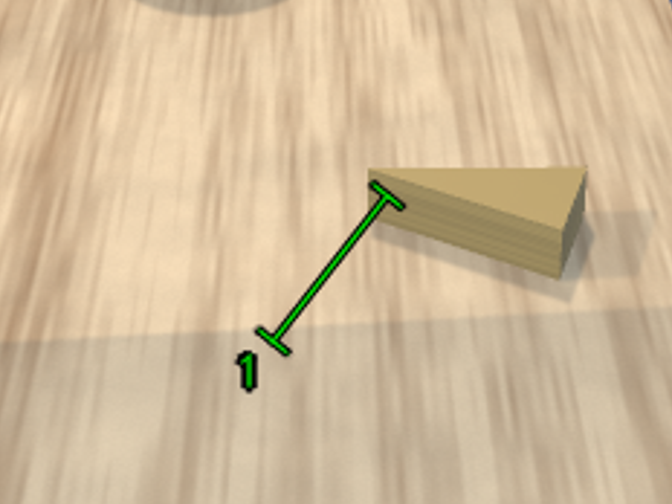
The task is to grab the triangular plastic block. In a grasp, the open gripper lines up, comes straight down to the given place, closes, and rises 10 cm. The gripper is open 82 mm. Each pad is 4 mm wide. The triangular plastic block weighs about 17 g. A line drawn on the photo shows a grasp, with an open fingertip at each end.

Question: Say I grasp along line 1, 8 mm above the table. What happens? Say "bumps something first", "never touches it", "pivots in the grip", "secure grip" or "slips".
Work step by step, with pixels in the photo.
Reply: Open fingertips: [273, 341] and [387, 195]
Way in: a finger hits the triangular plastic block at [382, 170].
Answer: bumps something first
